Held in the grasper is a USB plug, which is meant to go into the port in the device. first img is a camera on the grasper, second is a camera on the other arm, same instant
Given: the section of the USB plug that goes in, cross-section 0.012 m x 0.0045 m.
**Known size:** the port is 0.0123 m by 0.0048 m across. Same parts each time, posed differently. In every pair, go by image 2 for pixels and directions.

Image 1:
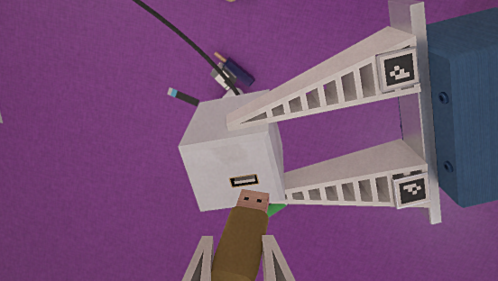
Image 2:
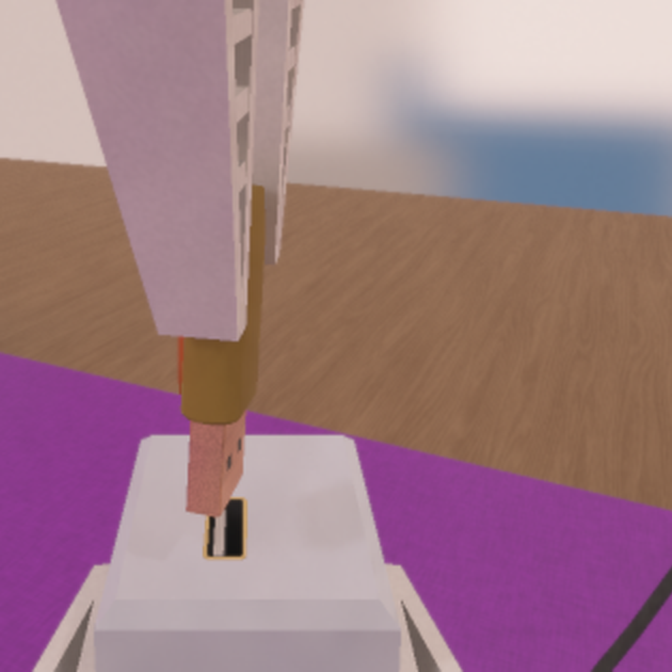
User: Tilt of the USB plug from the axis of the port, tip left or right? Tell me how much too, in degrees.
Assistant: left, 3°

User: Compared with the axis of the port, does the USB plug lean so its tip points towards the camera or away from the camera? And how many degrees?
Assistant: towards, 8°

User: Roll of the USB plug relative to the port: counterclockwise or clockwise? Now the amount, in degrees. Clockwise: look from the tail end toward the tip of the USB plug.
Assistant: clockwise, 14°

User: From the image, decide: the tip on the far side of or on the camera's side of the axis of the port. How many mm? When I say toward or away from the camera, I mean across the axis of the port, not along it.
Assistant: camera's side, 5 mm
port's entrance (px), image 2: (225, 526)
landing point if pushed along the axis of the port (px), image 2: (216, 553)
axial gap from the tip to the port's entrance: 9 mm

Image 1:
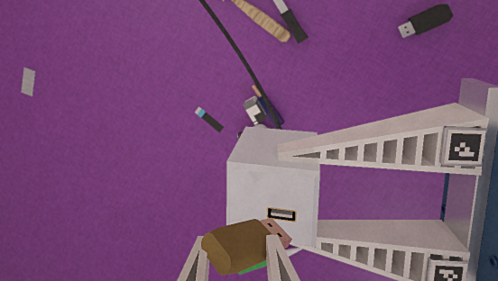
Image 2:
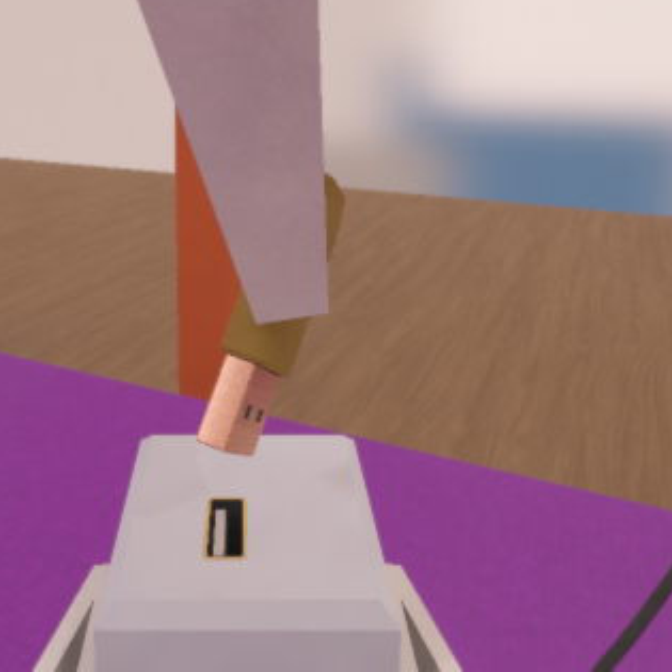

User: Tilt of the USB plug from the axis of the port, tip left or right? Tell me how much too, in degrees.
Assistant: left, 21°

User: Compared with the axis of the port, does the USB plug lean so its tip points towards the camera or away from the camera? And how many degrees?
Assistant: towards, 27°

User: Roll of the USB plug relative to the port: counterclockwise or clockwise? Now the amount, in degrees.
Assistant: clockwise, 25°

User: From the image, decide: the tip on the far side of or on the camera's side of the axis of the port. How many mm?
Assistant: 0 mm
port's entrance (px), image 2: (225, 526)
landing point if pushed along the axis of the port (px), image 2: (225, 526)
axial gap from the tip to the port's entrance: 12 mm

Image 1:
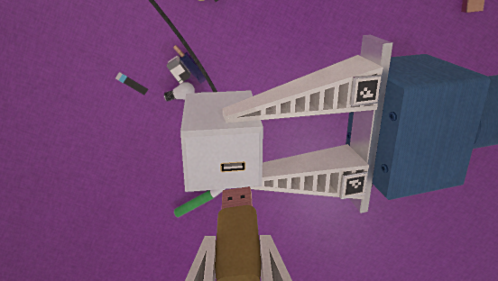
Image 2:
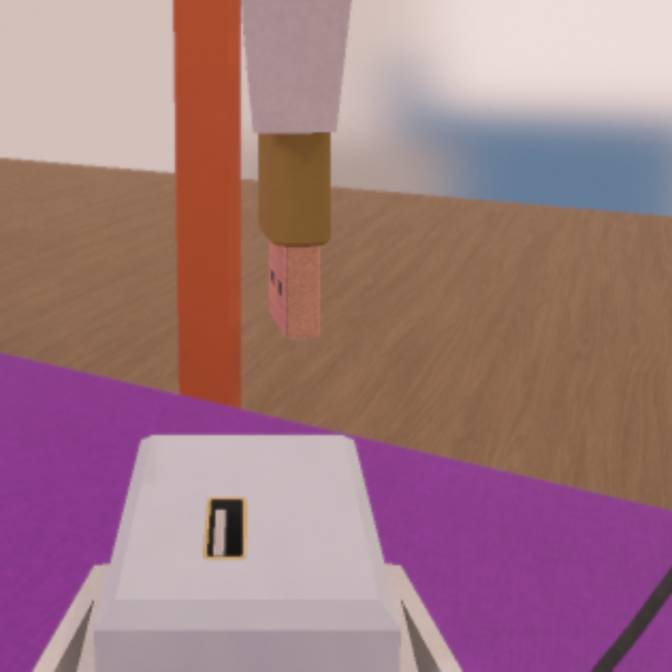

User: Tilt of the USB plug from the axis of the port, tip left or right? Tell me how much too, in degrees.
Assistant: right, 1°

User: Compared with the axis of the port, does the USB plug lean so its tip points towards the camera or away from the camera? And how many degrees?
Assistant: towards, 5°

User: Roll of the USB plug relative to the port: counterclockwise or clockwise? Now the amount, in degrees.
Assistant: counterclockwise, 9°

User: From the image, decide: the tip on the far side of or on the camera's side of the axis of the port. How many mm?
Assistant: far side, 1 mm
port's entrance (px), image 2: (225, 526)
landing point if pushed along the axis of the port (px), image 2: (290, 524)
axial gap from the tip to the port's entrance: 30 mm

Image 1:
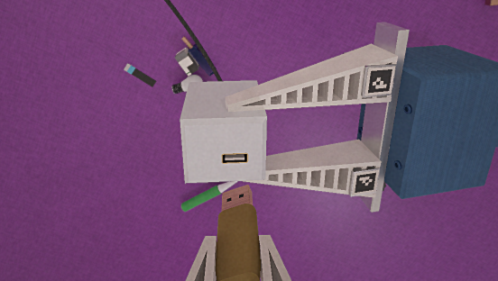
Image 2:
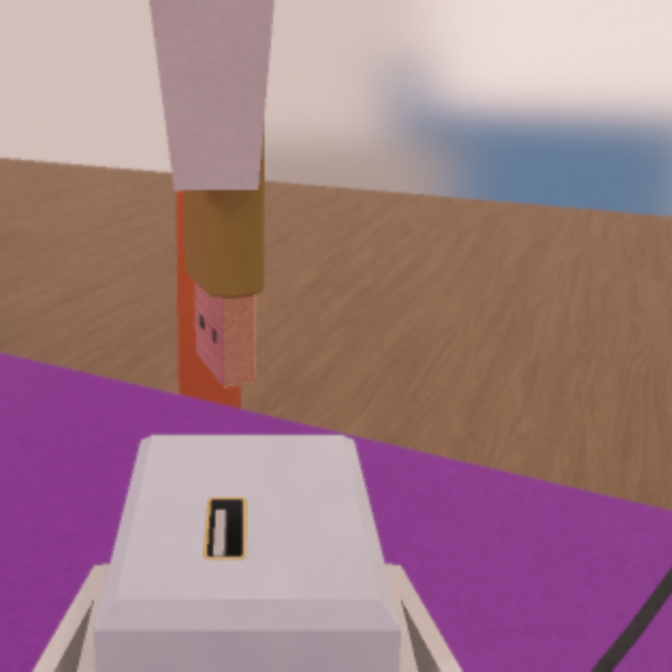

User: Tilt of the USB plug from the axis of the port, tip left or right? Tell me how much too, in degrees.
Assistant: 0°

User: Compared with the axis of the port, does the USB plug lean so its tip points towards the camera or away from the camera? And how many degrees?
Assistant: towards, 2°

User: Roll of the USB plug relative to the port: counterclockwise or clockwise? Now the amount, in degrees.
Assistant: counterclockwise, 21°

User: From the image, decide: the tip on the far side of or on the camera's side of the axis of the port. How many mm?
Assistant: 0 mm
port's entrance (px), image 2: (225, 526)
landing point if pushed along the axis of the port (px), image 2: (225, 526)
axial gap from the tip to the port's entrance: 24 mm

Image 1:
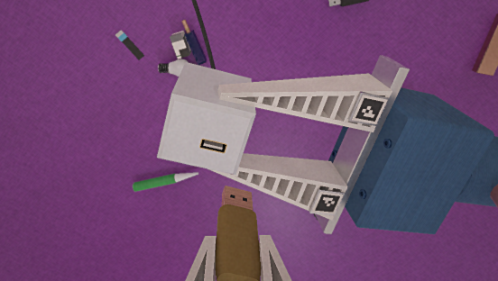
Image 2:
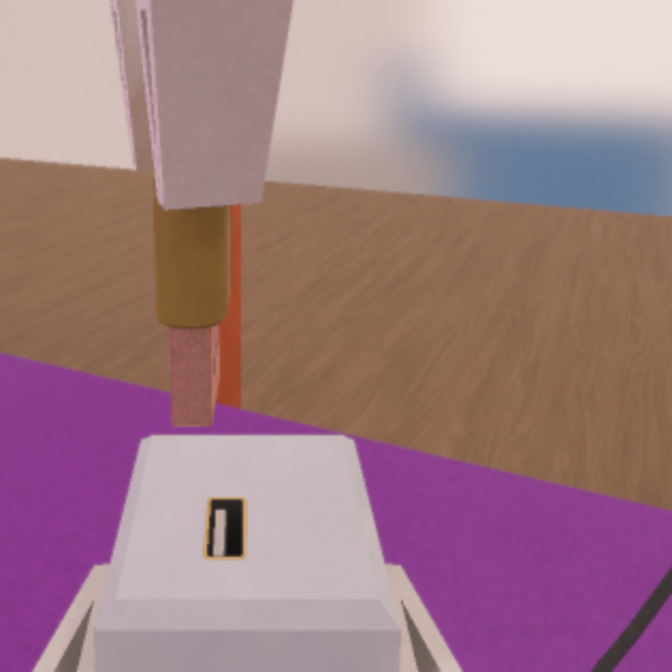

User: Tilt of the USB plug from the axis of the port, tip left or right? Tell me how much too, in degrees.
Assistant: 0°

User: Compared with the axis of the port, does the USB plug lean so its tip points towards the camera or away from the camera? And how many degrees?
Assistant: 0°

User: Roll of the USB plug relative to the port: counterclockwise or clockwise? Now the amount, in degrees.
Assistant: clockwise, 2°

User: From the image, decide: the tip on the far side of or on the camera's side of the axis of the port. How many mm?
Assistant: camera's side, 12 mm
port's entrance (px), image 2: (225, 526)
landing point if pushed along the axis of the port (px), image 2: (199, 594)
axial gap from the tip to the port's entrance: 26 mm

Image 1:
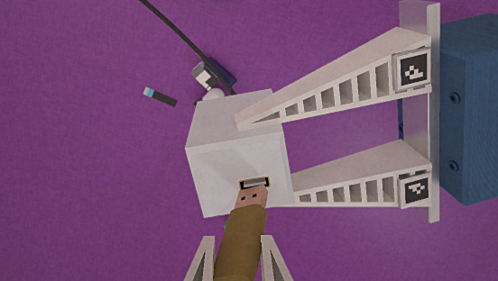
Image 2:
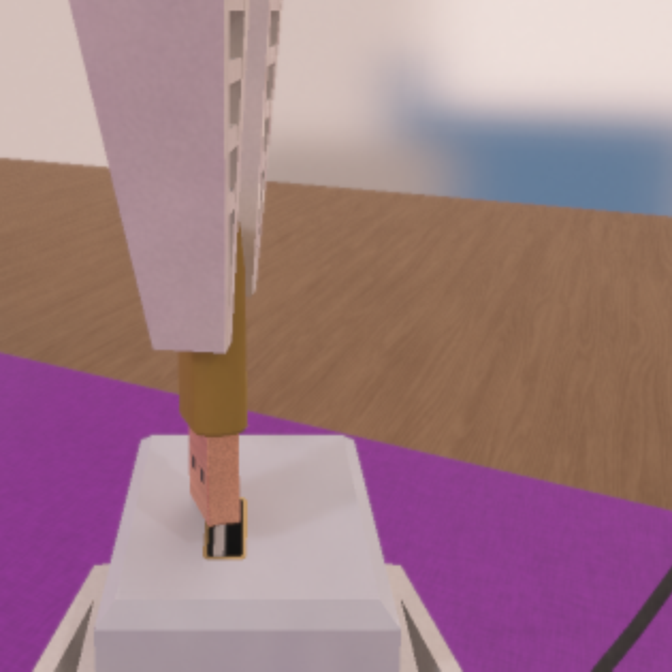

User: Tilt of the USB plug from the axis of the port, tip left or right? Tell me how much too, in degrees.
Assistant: right, 1°

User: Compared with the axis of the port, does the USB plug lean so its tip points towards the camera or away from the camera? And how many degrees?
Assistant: towards, 13°

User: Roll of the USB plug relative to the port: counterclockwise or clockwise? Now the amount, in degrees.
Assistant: counterclockwise, 17°

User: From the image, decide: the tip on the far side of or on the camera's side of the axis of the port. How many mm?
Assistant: far side, 1 mm
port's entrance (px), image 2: (225, 526)
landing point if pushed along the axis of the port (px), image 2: (214, 522)
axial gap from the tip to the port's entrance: 2 mm
